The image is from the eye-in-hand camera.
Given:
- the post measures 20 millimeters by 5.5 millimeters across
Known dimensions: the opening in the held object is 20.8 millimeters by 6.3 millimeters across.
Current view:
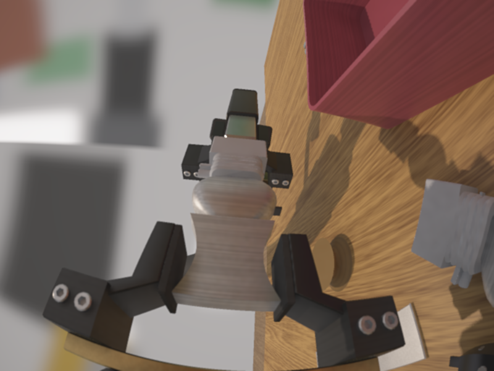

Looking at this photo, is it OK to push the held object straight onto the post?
Yes. It's lined up and straight, so push it straight on.
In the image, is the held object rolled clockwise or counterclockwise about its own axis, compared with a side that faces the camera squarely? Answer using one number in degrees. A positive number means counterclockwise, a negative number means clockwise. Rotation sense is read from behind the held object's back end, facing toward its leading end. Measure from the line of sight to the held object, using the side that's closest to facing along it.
0
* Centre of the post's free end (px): (240, 140)
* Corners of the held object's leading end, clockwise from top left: (214, 135), (265, 140), (262, 162), (213, 158)
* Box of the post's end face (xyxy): [226, 136, 254, 143]
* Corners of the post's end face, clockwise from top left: (226, 136), (254, 139), (253, 143), (226, 141)
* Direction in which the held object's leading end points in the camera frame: [0.02, -0.64, 0.77]
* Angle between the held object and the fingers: 0 deg
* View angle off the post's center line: 29 deg
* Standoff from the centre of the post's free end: 11 mm
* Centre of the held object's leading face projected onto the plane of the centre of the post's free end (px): (239, 140)
